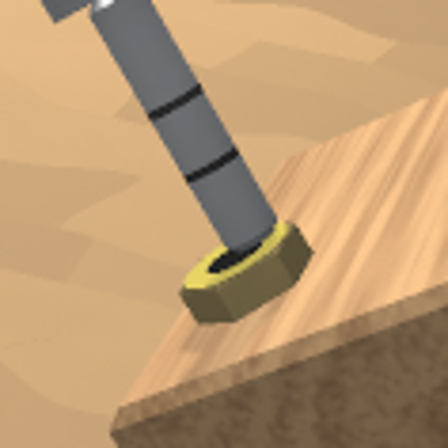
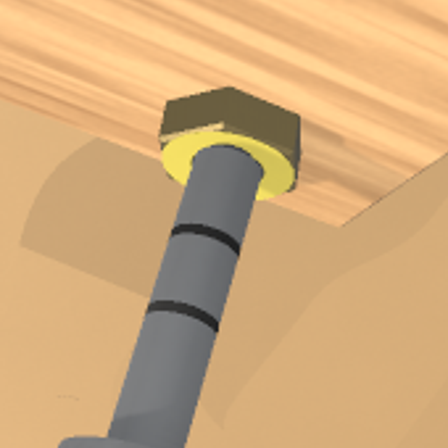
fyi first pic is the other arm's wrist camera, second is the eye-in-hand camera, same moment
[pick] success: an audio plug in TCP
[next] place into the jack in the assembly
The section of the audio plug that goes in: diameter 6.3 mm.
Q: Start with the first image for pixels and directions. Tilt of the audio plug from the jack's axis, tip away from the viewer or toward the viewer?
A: Toward
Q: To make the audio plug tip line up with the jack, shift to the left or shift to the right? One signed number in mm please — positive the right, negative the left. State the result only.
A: -2.7
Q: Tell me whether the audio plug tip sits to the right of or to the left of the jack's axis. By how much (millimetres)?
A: Right, 2.7 mm
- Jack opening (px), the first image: (235, 255)
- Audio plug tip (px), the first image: (256, 240)
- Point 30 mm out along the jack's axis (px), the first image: (87, 10)
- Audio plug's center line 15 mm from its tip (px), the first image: (184, 118)
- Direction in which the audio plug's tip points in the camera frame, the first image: [0.49, 0.85, 0.19]
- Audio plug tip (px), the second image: (231, 157)
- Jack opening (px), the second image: (228, 167)
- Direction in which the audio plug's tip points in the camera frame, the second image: [0.21, -0.86, 0.47]
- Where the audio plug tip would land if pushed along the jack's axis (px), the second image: (231, 153)
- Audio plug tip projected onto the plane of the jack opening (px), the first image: (257, 243)
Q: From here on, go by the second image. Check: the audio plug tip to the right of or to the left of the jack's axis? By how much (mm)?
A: Right, 0.1 mm
